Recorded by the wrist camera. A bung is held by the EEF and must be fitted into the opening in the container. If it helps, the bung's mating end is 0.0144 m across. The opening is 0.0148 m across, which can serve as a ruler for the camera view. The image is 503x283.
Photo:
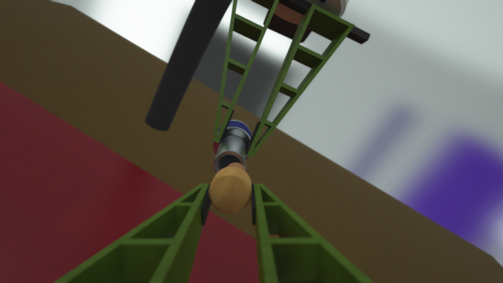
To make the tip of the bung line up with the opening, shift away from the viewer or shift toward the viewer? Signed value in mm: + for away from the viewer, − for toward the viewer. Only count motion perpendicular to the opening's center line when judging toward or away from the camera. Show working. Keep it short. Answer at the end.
Tip at [235, 172], opening at [229, 165]
Gap along the axis ≈ 6.6 mm
Pushed straight in, it lands at [235, 168]
Its miss has a component of 1.8 px away from the viewer
Scale that way ≈ 1.48 px/mm
Offset = 1.8 / 1.48 = 1.2 mm
Final answer: -1.2

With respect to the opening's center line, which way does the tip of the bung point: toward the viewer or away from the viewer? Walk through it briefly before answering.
Tip at [235, 172]
30 mm back along its center line: [231, 188]
If it were straight, that would be at [233, 194]
The difference has a component of 5.5 px toward the viewer
At about 1.83 px/mm, that's 5.5 / 1.83 = 3.0 mm
Its rear end leans asin(3.0 / 30) = 6° that way, so its tip points away from the viewer
Final answer: Away

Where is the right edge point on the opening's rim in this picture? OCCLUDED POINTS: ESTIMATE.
[241, 167]

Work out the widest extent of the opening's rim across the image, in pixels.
23 px

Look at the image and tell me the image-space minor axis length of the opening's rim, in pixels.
22 px

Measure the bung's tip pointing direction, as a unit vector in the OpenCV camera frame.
[0.01, -0.16, 0.99]

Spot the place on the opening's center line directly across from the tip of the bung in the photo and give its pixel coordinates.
[228, 169]
